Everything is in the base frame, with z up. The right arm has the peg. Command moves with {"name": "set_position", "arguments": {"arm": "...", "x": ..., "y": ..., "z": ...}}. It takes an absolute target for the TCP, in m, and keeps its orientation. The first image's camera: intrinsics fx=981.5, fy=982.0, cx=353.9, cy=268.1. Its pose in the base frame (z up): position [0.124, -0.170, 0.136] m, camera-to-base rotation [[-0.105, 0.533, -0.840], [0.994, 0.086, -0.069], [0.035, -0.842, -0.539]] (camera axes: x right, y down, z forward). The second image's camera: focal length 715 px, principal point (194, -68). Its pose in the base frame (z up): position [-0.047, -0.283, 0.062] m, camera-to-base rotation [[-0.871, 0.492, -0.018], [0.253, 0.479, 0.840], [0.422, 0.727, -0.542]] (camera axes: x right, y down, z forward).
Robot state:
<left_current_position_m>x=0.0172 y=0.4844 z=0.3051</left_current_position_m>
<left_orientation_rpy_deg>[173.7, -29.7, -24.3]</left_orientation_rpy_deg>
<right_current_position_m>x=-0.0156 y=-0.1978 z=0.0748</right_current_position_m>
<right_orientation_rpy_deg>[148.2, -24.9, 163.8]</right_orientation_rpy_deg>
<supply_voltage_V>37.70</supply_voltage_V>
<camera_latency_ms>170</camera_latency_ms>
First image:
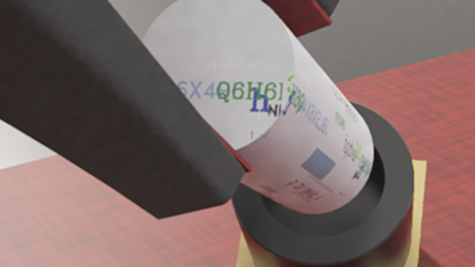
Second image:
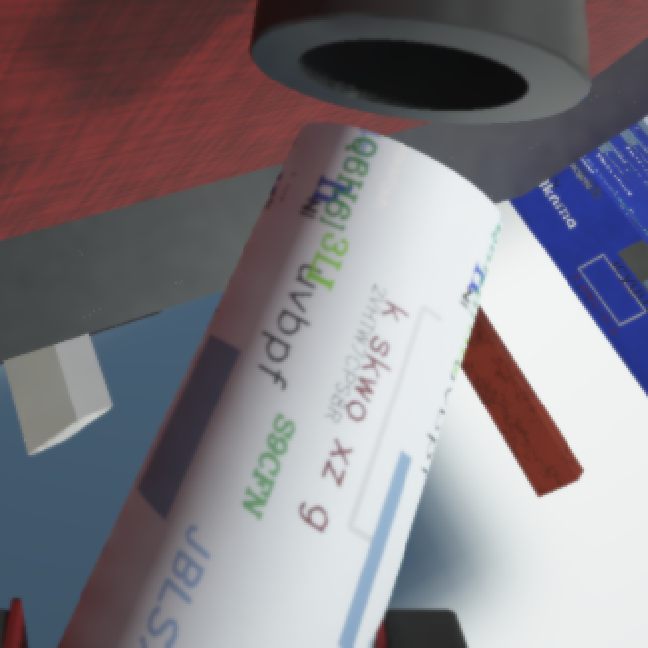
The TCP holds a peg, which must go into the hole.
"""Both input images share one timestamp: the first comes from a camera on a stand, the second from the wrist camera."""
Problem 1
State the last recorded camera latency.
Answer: 170 ms
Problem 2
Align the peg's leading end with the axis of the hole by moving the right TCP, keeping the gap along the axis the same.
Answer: {"name": "set_position", "arguments": {"arm": "right", "x": -0.0162, "y": -0.1974, "z": 0.0753}}
